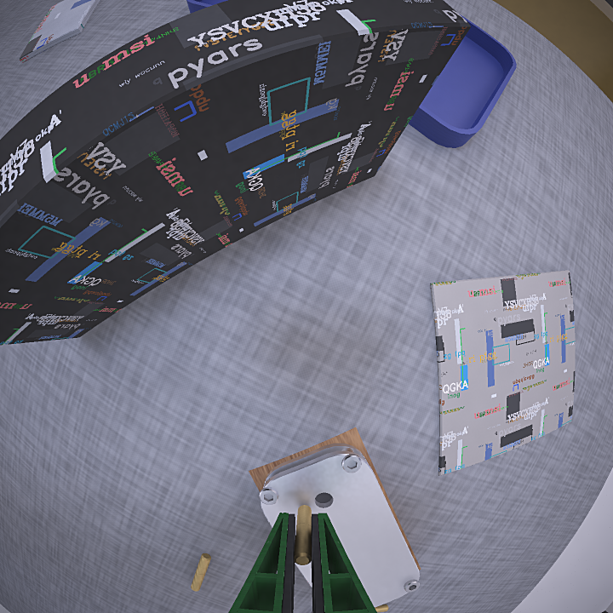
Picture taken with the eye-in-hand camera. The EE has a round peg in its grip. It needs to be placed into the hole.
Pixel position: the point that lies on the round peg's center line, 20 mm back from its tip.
(303, 540)

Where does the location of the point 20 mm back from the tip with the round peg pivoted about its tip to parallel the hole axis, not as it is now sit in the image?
(304, 540)

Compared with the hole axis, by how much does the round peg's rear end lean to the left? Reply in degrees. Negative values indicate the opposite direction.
1.2

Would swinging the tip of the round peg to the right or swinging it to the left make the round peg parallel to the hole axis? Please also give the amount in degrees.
1.2° left

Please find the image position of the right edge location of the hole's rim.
(333, 499)

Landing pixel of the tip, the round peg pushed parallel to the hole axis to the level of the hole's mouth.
(304, 507)

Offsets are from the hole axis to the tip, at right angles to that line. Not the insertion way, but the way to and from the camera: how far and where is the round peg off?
2.5 mm too far from the camera

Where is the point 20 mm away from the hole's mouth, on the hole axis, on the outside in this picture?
(328, 529)

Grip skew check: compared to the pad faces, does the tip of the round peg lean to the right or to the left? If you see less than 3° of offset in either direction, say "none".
none

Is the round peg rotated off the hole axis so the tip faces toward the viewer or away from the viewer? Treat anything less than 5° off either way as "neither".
neither

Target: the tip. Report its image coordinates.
(304, 509)

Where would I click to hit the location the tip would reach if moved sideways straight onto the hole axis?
(324, 502)

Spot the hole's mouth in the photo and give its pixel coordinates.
(324, 500)
